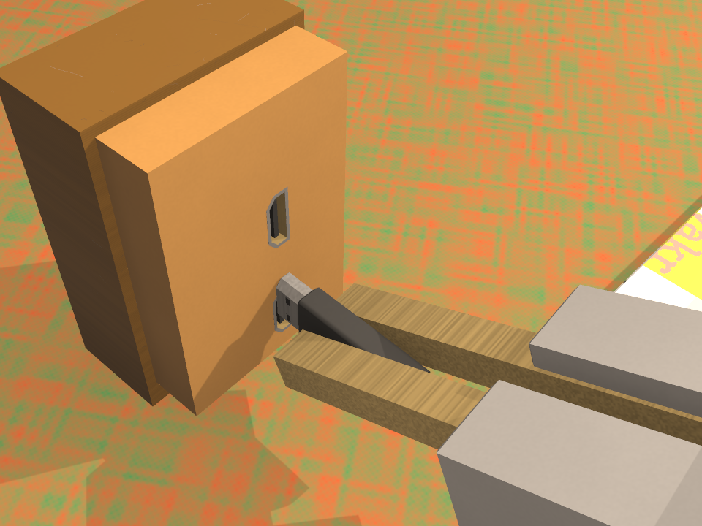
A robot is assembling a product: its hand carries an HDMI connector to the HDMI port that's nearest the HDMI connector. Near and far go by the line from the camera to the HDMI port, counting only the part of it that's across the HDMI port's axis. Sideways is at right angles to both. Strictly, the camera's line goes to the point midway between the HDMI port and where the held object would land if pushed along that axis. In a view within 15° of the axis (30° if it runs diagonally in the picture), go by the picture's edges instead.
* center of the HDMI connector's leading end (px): (282, 295)
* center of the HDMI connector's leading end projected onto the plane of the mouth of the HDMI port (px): (282, 295)
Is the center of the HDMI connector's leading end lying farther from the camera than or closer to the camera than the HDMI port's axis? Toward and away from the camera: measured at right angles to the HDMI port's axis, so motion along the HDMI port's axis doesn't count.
closer
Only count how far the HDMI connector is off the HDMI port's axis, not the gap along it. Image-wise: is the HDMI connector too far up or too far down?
Too far up
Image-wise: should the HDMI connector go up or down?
Down
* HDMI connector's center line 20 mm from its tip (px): (340, 340)
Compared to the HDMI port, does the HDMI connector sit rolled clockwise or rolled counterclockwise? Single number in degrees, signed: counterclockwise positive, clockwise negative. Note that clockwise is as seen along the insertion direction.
0
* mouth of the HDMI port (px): (283, 309)
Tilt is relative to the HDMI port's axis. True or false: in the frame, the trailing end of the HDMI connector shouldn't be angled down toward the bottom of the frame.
True
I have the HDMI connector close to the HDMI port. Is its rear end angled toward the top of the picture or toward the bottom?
Bottom
